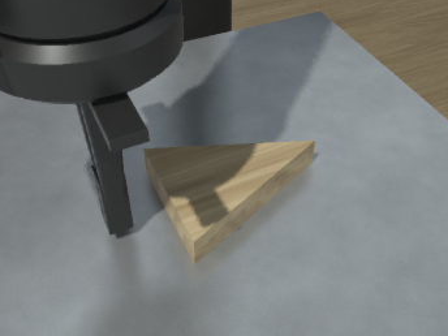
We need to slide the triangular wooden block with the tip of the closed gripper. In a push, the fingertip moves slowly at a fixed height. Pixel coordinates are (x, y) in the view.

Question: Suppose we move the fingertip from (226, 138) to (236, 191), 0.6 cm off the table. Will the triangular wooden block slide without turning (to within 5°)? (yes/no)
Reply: no
